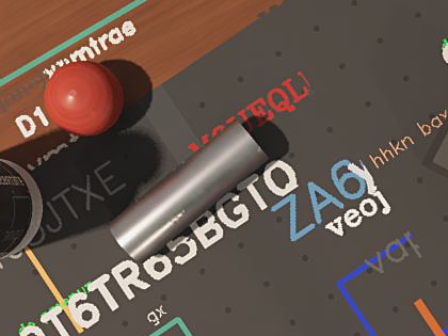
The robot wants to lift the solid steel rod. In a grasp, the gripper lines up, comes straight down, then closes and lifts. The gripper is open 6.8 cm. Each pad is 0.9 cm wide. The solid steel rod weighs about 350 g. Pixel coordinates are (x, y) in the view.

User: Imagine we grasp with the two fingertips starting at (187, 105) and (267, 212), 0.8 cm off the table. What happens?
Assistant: It's held firmly, and lifts cleanly.
